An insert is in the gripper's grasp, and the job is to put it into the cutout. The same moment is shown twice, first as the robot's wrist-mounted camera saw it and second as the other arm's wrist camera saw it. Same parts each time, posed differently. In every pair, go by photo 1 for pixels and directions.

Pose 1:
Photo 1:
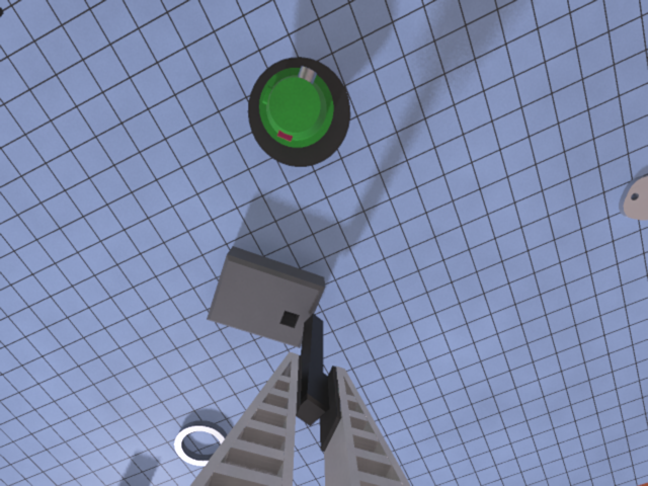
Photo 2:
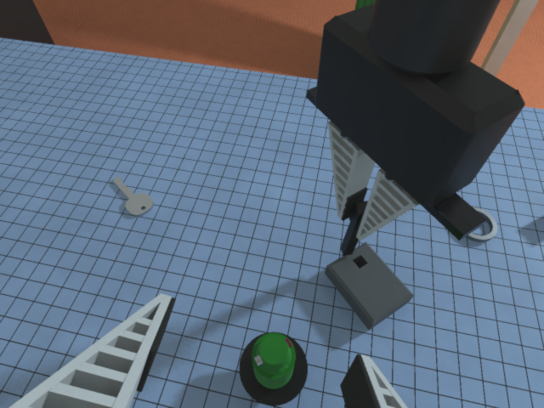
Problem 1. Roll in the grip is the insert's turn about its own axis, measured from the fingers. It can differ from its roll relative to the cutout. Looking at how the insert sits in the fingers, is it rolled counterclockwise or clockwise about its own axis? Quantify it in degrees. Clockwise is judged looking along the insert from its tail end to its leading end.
Clockwise, 21 degrees
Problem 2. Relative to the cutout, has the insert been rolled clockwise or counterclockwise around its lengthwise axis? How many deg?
Clockwise, 21 degrees
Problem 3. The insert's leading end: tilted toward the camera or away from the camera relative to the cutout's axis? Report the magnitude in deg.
Away, 1 degree
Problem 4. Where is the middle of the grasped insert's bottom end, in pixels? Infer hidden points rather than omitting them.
(313, 321)
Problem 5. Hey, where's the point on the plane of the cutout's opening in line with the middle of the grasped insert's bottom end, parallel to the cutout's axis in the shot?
(313, 319)
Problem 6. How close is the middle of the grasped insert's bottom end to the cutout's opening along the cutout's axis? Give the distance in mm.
2 mm

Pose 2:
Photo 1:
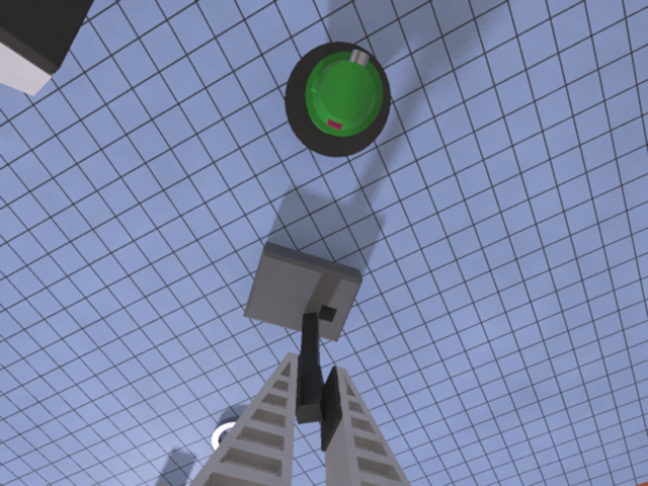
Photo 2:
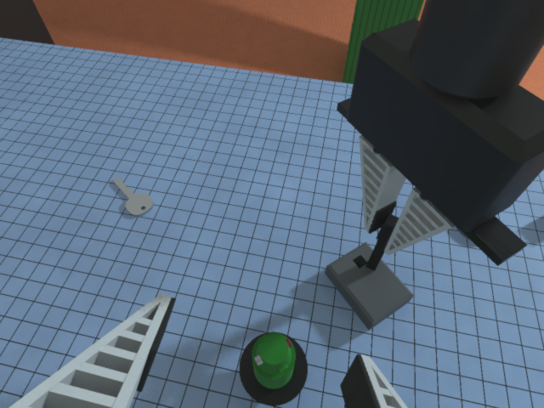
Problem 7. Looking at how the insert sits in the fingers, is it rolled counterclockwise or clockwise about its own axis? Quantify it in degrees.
Counterclockwise, 30 degrees
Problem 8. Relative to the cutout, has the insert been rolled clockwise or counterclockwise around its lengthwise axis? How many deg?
Counterclockwise, 28 degrees
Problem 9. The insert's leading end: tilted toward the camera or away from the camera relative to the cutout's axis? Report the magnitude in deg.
0 degrees
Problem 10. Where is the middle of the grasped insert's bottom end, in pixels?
(310, 318)
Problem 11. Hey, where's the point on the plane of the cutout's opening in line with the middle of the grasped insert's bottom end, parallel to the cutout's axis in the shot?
(310, 318)
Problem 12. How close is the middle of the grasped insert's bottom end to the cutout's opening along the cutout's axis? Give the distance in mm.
0 mm
